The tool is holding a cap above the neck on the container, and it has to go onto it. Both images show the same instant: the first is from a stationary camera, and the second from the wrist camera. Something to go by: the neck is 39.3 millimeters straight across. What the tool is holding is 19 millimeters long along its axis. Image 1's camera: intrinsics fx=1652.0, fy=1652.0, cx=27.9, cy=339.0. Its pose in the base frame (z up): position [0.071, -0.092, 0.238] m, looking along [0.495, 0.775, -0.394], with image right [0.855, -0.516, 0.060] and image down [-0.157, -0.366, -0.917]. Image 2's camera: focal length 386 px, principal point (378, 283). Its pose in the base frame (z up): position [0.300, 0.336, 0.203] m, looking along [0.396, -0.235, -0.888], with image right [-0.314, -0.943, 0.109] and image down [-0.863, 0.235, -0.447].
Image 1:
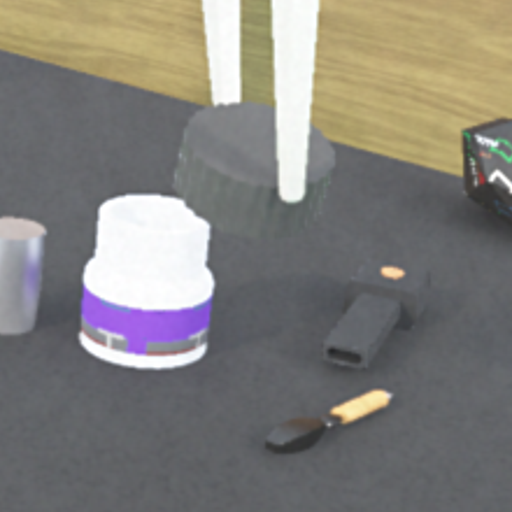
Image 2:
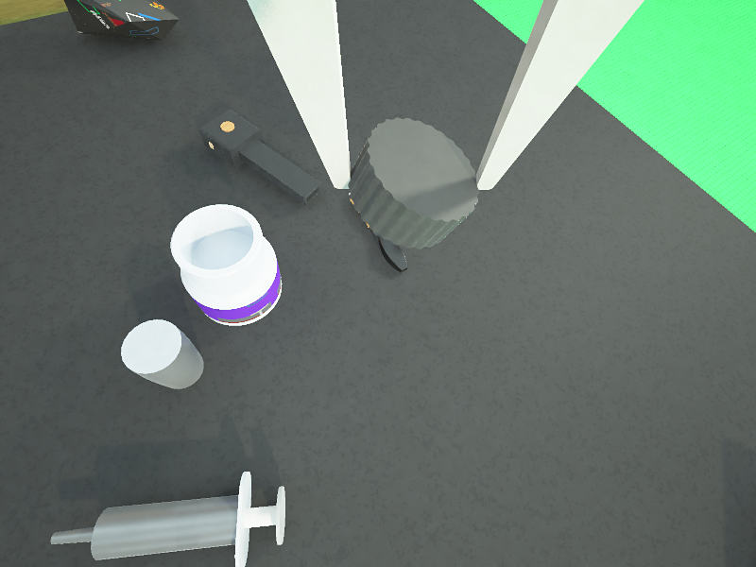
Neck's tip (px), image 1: (155, 212)
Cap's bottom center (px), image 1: (246, 194)
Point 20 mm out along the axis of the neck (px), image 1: (160, 159)
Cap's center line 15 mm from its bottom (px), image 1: (257, 153)
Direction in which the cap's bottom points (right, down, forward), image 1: [-0.13, 0.75, 0.65]
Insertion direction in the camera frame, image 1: [-0.06, 0.92, 0.39]
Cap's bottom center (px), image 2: (402, 198)
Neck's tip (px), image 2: (216, 238)
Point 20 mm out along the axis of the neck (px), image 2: (203, 211)
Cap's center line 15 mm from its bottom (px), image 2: (421, 173)
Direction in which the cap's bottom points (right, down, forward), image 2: [-0.41, 0.42, 0.81]
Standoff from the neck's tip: 33.4 mm
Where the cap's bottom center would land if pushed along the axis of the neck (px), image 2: (390, 243)
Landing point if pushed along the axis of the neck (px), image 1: (234, 295)
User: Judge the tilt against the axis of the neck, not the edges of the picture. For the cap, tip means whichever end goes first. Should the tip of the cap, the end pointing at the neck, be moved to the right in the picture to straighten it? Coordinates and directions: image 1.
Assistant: Yes
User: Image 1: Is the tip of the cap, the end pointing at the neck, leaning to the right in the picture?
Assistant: No
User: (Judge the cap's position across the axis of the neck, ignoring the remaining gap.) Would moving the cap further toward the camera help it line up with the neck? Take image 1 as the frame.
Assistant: No
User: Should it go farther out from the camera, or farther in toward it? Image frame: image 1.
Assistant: Farther out from the camera, 73.3 mm.
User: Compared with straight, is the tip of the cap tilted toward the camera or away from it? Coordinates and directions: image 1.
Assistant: The tip is tilted 17° away from the camera.
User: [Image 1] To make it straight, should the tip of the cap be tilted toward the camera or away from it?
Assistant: The tip should be tilted 17° toward the camera.
